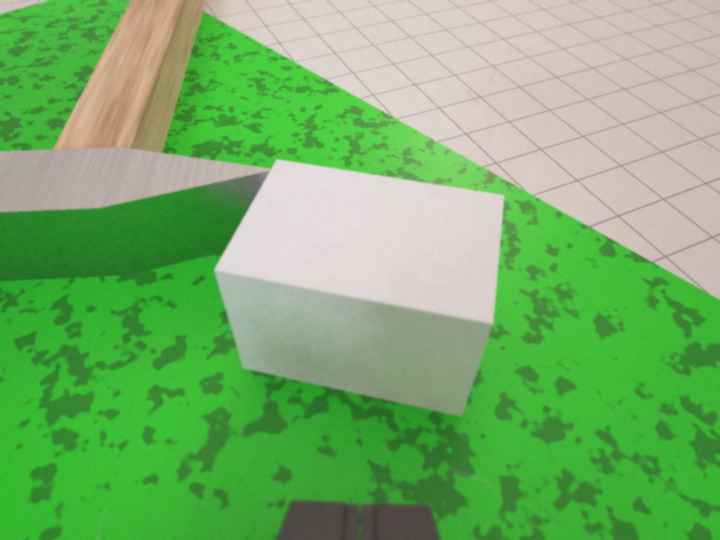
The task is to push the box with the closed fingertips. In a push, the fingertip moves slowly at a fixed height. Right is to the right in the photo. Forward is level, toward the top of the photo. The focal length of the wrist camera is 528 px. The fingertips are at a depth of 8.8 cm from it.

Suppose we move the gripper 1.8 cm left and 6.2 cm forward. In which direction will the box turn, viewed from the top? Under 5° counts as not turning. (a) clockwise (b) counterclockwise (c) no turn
a

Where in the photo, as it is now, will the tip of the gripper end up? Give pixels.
[286, 262]
